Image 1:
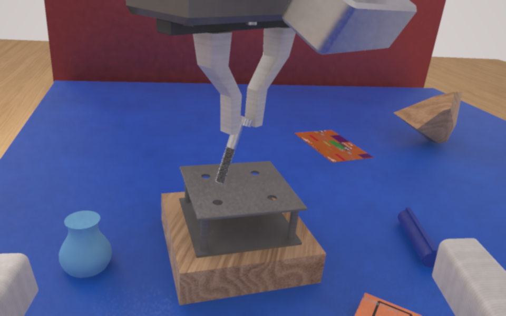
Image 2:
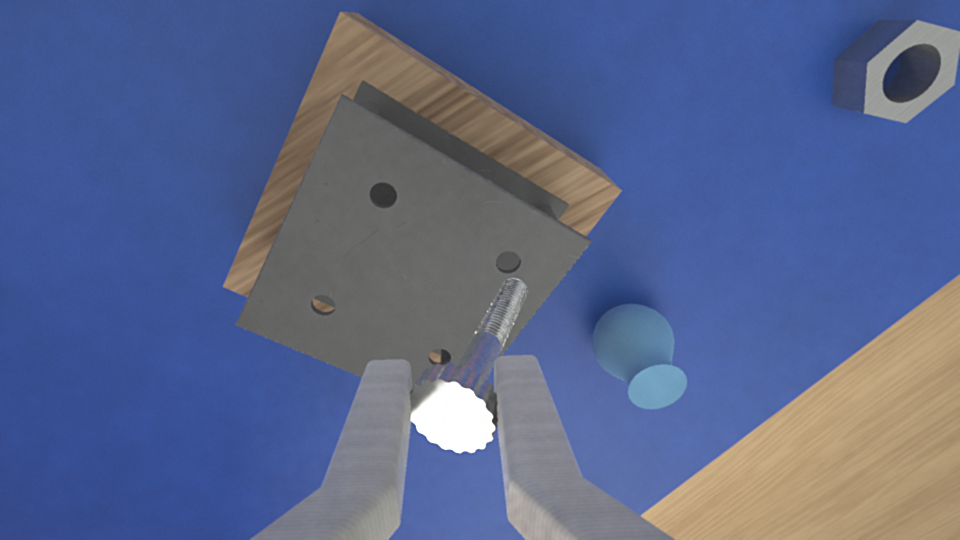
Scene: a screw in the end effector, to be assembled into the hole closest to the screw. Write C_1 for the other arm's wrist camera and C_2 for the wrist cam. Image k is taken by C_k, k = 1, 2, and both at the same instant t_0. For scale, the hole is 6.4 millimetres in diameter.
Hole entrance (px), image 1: (217, 202)
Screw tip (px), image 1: (219, 182)
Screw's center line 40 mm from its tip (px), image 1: (240, 118)
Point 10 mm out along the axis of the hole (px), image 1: (218, 187)
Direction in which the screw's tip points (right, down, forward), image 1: [-0.32, 0.94, 0.14]
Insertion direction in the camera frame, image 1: [-0.08, 0.91, 0.41]
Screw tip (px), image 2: (515, 288)
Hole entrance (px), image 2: (508, 262)
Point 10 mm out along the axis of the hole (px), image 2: (512, 282)
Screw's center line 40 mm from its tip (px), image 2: (451, 412)
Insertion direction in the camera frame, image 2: [-0.04, -0.46, 0.89]
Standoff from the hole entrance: 0.0140 m
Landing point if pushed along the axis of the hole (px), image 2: (508, 260)
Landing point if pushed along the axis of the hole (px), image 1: (218, 202)
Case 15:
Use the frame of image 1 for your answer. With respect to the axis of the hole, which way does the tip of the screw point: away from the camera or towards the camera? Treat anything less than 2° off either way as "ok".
Towards
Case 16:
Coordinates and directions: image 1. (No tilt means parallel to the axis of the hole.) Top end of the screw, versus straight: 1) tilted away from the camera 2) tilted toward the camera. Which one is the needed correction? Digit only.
2
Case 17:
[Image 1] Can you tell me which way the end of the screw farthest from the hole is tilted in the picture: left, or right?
Right
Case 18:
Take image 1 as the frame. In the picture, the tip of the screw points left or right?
left
